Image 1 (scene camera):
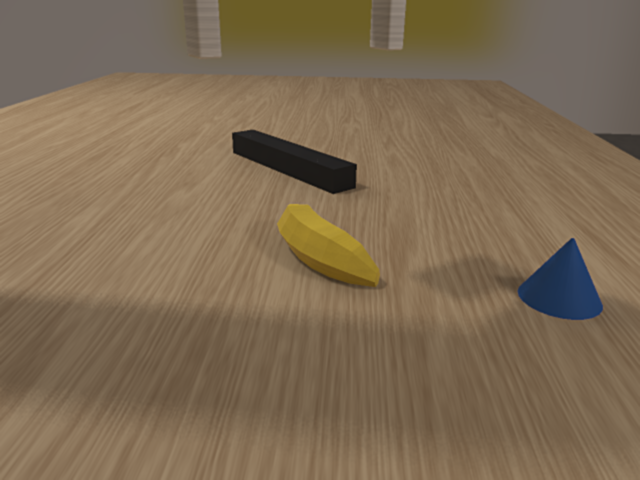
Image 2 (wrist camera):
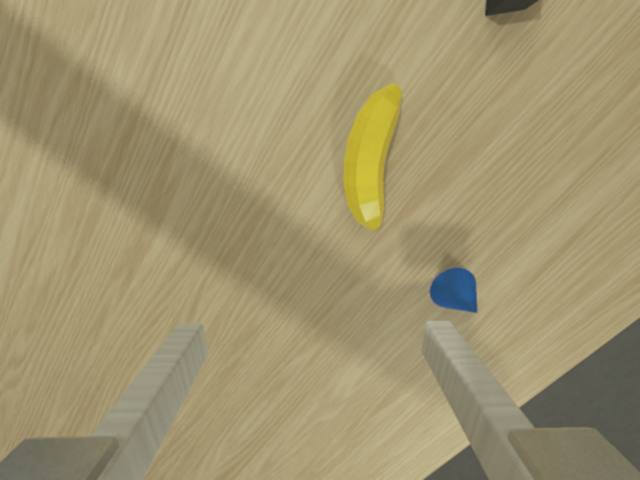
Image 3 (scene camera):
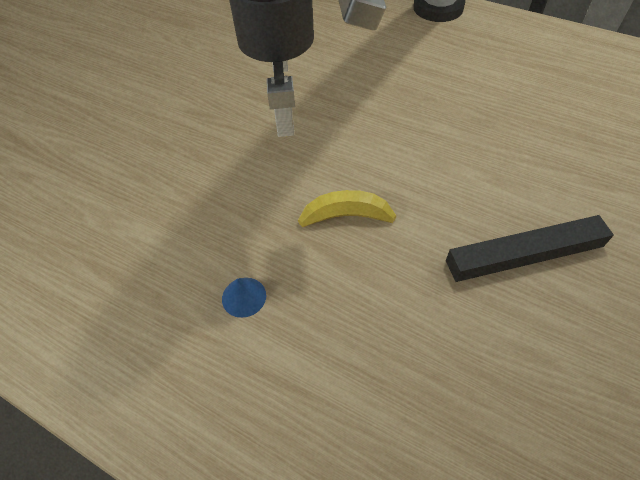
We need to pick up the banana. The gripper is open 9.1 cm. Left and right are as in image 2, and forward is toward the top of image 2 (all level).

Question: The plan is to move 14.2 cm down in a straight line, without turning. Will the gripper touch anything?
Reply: Yes
